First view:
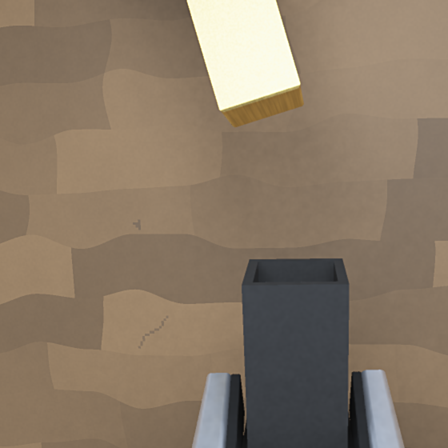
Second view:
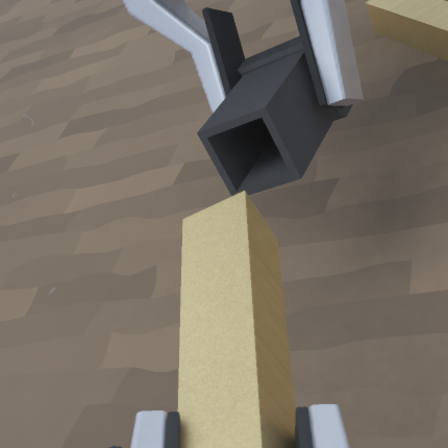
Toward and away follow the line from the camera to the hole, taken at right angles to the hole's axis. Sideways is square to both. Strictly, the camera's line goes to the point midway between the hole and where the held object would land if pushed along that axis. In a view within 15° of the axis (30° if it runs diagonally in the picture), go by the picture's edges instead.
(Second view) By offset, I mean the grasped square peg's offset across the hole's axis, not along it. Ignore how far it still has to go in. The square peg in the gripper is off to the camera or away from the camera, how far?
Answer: To the camera, 2 mm.
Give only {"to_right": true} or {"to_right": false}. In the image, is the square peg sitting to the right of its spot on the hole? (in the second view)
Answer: {"to_right": true}
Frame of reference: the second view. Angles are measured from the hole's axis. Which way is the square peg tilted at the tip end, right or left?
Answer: Left
